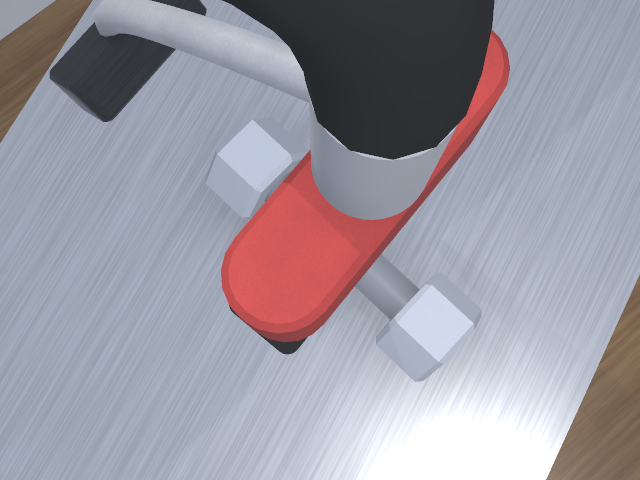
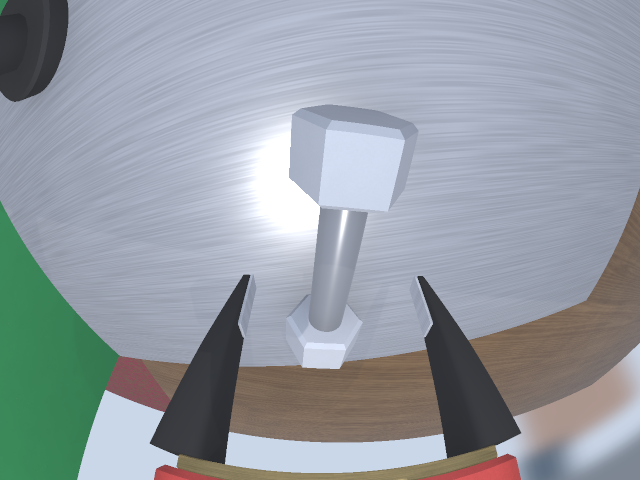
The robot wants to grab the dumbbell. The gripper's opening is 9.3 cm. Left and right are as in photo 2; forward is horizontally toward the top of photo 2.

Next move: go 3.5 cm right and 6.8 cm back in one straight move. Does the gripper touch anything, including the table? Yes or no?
Yes
